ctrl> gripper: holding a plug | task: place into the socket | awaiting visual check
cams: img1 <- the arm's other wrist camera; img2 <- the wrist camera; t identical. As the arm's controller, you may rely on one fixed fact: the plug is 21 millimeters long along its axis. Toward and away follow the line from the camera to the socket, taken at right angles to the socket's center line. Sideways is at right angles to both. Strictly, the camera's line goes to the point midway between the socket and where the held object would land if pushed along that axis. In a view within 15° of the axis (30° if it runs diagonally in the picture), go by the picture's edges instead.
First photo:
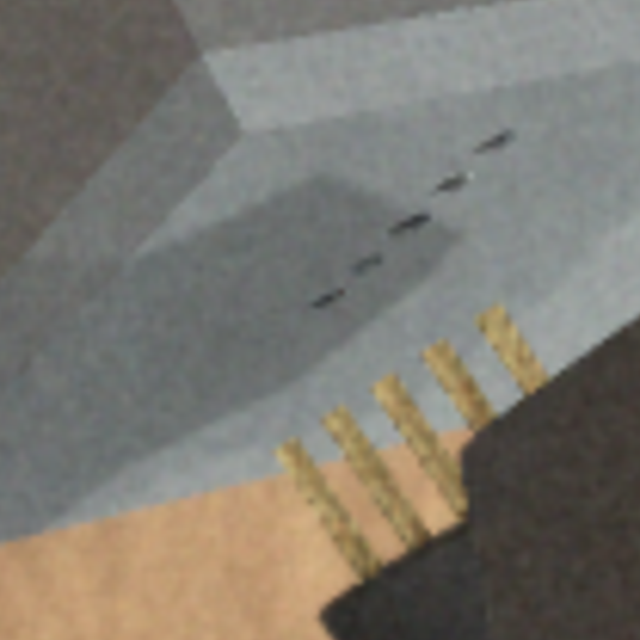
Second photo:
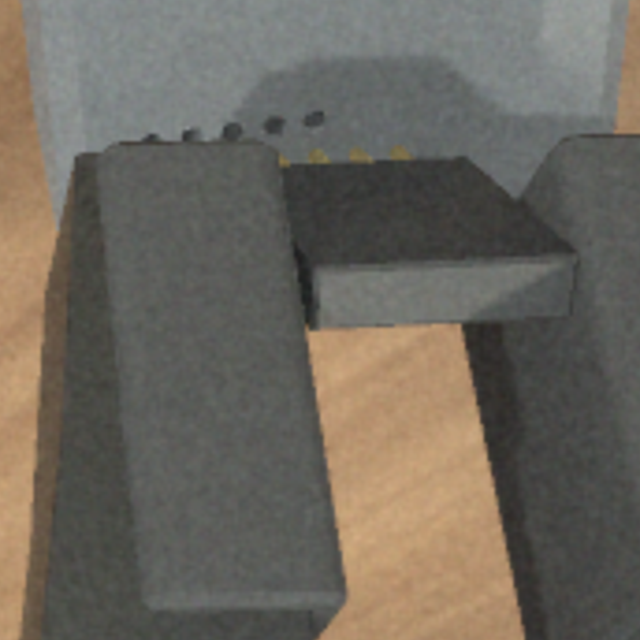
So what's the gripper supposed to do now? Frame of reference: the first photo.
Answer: Tilt the plug's rear end 7 degrees to the left and 15 degrees toward the viewer, pivoting on its tip. Turn it 9 degrees anticlockwise, as seen from its rear end. Move the plug 3.0 mm to the right and 3.1 mm toward the viewer. Then guide it straight in.

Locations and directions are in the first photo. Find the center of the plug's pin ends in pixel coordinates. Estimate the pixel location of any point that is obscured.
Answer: (381, 379)

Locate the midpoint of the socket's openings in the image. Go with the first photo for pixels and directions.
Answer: (407, 226)

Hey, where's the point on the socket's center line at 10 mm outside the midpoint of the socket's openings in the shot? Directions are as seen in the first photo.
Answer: (541, 486)

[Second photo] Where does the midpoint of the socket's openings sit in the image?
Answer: (233, 132)

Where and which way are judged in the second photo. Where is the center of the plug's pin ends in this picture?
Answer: (315, 156)

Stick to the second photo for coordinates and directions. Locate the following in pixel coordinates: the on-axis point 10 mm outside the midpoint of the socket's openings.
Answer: (266, 229)

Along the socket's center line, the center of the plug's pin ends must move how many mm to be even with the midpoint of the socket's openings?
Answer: 3.5 mm

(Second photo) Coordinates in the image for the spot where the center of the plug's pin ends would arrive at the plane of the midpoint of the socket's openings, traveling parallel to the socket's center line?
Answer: (303, 124)

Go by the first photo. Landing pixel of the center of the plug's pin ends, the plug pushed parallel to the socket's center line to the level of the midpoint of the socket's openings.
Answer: (337, 291)
